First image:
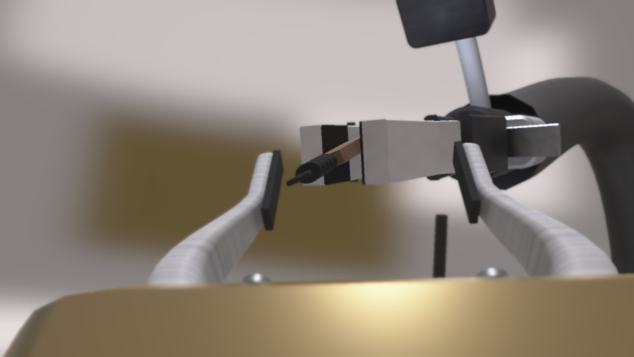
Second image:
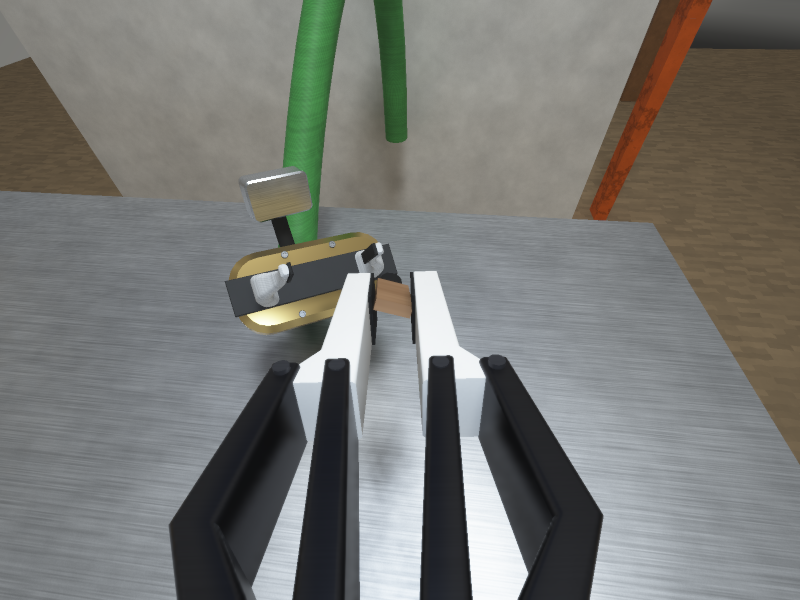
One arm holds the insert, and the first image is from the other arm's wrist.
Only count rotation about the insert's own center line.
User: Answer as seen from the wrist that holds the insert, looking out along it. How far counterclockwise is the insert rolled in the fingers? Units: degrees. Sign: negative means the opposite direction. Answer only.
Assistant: -17

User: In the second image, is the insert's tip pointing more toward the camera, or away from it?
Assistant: Away

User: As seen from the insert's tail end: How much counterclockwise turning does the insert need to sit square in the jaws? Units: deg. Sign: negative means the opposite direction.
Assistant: 17

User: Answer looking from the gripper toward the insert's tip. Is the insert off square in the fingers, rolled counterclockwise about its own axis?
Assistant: No

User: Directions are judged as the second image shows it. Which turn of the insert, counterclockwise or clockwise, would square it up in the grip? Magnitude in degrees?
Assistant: 17 degrees counterclockwise
